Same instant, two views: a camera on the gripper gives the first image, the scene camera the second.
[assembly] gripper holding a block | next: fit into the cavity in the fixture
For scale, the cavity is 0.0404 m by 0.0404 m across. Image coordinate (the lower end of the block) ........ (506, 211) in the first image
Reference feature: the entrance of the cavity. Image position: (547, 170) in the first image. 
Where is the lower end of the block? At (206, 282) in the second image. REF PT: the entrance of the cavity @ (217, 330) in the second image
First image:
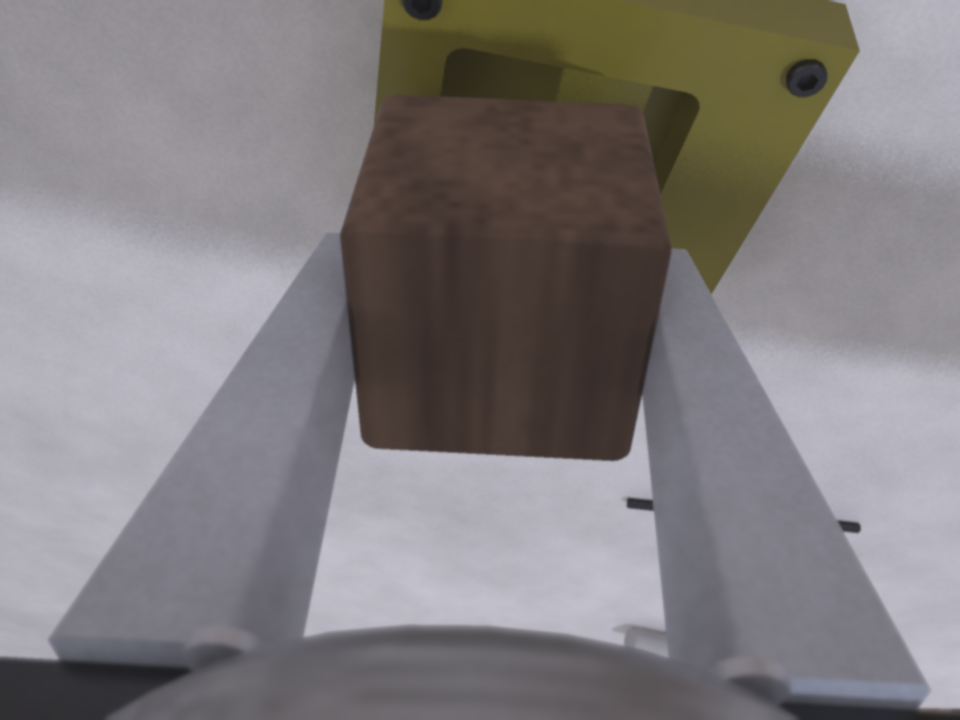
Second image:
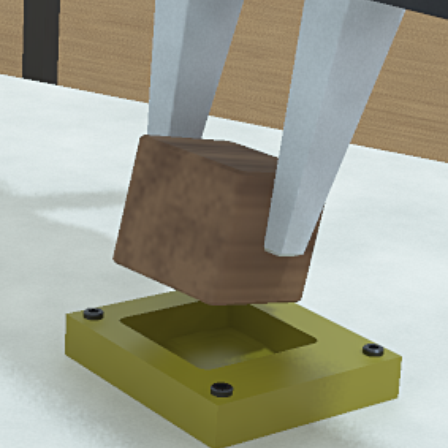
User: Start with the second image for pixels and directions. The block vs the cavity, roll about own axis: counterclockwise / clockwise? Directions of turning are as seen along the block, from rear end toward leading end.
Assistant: counterclockwise
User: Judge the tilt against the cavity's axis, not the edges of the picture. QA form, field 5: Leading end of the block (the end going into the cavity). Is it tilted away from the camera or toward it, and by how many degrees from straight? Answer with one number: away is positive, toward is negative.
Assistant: -8.0°
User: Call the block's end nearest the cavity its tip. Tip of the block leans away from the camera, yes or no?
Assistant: No
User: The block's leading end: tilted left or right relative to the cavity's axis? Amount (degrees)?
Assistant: left, 9.4°
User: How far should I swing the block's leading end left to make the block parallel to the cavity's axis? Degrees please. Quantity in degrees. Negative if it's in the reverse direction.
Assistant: -9.4
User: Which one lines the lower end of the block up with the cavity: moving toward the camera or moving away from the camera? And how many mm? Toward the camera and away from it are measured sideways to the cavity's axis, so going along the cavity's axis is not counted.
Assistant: toward, 5.1 mm
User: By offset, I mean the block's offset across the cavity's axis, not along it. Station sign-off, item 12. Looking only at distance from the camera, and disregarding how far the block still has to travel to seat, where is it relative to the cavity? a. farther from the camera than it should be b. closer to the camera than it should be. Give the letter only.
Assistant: a
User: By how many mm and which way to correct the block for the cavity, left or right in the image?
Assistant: 4.0 mm right
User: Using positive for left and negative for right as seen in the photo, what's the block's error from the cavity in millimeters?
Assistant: +4.0 mm
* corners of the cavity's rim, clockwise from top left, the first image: (447, 44), (705, 96), (625, 268), (418, 231)
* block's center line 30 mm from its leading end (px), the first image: (500, 329)
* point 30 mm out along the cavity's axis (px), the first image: (540, 304)
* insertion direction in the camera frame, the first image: [0.08, -0.80, 0.59]
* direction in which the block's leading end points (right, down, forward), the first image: [0.05, -0.66, 0.75]
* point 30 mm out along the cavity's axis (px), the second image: (224, 226)
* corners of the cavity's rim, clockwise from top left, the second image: (115, 319), (230, 294), (322, 341), (203, 371)
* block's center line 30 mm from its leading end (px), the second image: (231, 177)
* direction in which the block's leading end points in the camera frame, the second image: [-0.22, 0.96, 0.15]
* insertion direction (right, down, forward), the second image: [-0.05, 0.96, 0.28]
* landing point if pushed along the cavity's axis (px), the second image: (204, 322)
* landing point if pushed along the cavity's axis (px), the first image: (511, 162)
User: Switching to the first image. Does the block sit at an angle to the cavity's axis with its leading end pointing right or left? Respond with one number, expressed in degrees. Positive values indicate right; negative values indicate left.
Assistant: -1.7
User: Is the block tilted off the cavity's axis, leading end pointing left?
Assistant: yes
